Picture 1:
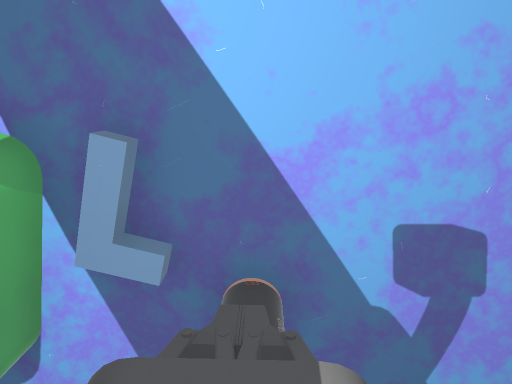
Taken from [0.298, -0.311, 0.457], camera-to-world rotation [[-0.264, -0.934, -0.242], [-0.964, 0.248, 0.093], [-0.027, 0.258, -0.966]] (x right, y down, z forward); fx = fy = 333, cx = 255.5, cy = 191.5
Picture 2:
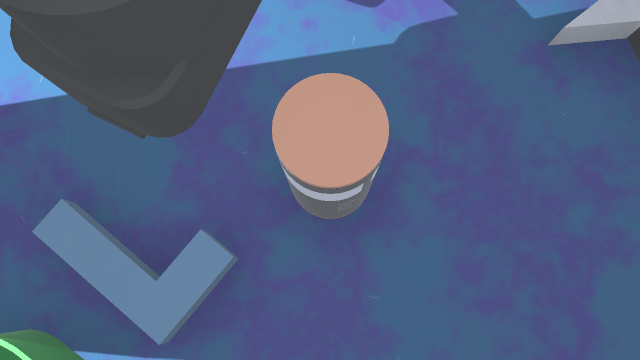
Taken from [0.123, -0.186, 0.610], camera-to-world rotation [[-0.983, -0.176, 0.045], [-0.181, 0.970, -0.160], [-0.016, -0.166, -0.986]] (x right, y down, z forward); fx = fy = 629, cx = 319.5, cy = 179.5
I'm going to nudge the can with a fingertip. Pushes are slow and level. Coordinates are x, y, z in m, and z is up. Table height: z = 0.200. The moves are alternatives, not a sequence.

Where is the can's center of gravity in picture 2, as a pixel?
[330, 158]

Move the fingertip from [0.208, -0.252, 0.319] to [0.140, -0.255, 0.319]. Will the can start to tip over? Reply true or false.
true

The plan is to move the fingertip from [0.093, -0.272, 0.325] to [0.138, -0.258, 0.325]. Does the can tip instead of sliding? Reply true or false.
true
